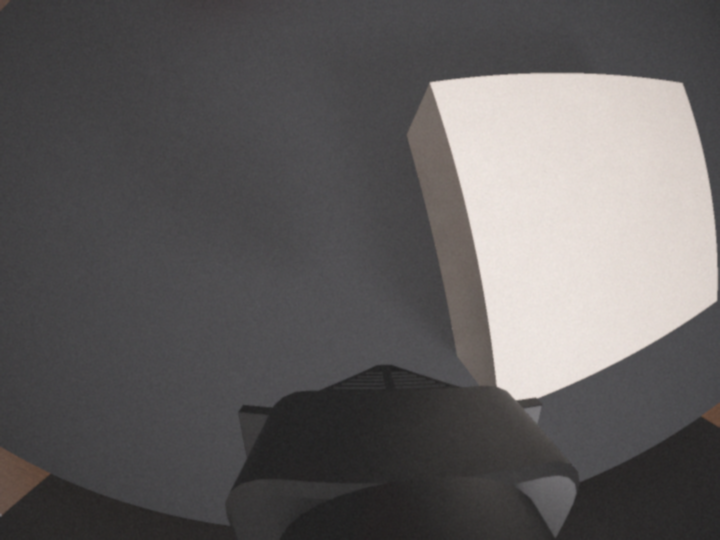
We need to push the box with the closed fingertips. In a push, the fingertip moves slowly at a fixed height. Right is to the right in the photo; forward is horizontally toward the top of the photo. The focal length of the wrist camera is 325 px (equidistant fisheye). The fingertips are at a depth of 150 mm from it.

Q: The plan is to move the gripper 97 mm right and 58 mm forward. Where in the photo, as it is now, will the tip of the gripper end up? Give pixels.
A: (571, 252)

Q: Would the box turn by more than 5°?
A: No.

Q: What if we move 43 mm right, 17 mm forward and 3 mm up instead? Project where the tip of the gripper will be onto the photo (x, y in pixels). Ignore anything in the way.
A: (476, 337)

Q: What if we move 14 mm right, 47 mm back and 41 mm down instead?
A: (400, 410)
